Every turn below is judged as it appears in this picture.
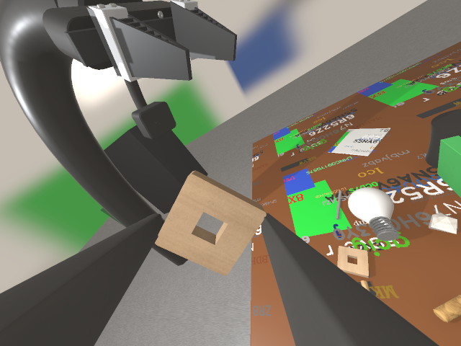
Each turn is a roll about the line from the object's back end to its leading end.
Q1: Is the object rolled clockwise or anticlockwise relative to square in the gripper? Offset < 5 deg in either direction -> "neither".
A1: Clockwise

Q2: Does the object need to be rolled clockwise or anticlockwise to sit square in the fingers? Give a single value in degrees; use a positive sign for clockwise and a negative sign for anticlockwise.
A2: -29
